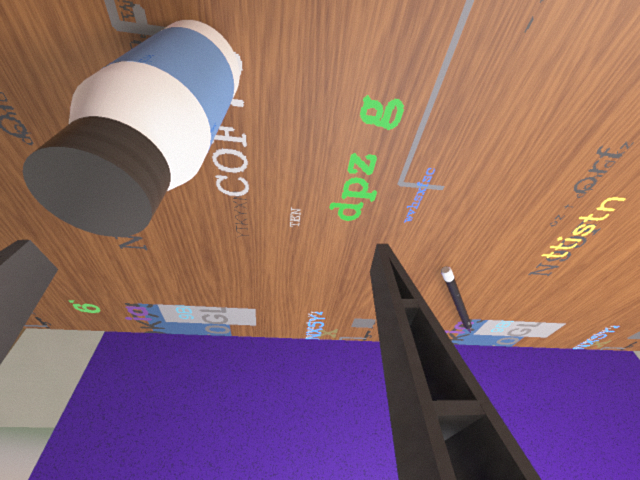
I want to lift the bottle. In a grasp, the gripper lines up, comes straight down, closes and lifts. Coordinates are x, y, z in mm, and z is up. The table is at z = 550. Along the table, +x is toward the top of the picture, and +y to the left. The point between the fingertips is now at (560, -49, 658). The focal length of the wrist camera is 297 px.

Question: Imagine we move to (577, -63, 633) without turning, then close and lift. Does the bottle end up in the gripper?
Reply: No
